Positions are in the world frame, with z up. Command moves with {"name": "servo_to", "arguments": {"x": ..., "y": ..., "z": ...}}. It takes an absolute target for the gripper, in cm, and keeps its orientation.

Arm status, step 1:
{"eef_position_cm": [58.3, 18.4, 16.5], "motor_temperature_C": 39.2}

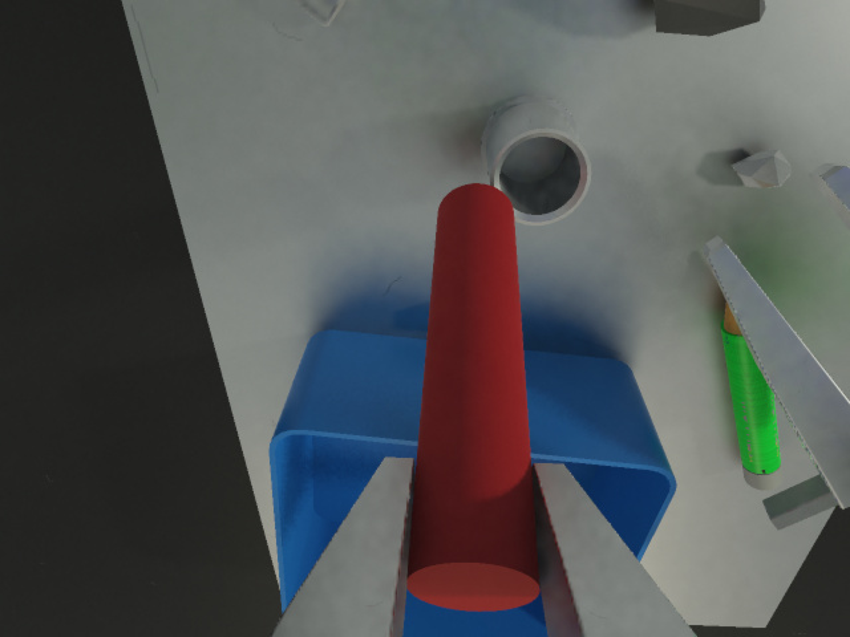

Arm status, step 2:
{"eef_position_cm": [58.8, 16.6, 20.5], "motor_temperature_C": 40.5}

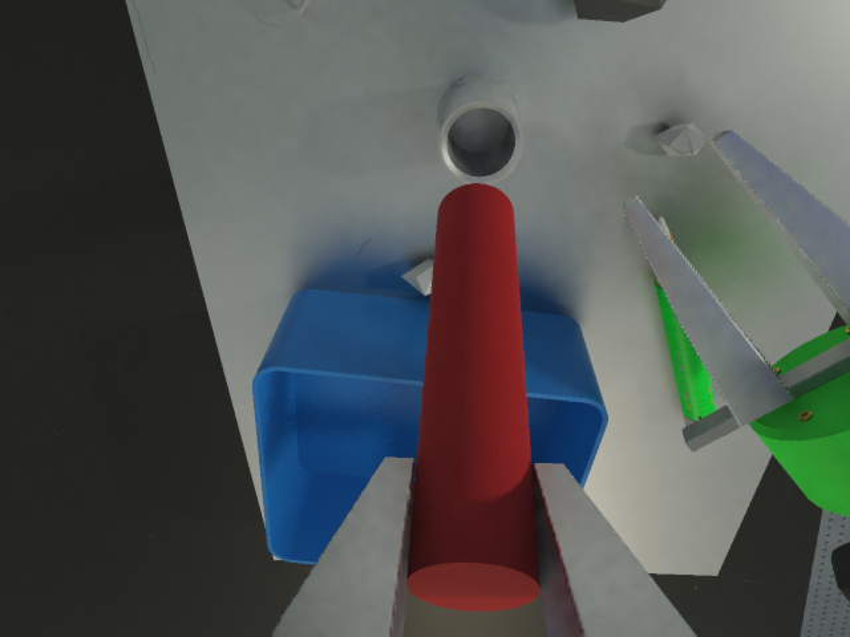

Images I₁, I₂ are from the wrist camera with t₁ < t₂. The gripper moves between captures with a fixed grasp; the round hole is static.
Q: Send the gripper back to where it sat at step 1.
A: {"name": "servo_to", "arguments": {"x": 58.3, "y": 18.4, "z": 16.5}}
